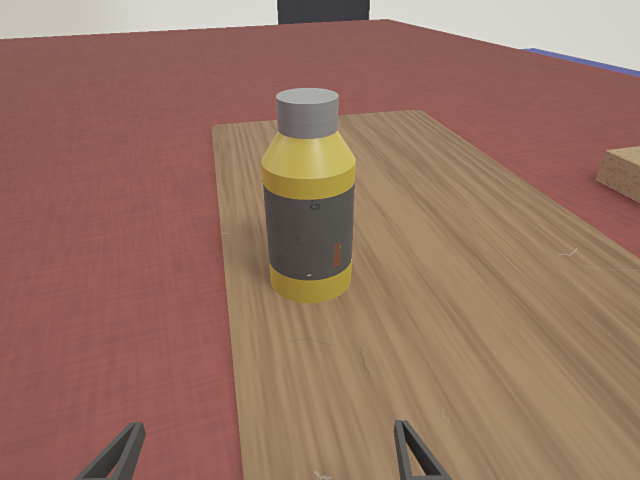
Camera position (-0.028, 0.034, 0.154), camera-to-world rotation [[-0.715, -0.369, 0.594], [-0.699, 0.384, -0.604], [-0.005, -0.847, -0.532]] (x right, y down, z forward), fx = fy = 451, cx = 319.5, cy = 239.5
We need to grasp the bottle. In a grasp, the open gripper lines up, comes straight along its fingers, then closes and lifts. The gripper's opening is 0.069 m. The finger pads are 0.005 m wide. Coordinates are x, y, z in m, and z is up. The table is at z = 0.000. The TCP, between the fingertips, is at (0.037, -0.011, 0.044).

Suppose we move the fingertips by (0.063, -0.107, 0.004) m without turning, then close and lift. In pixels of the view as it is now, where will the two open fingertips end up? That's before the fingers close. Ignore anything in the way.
(281, 207) and (420, 206)

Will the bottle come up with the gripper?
No.
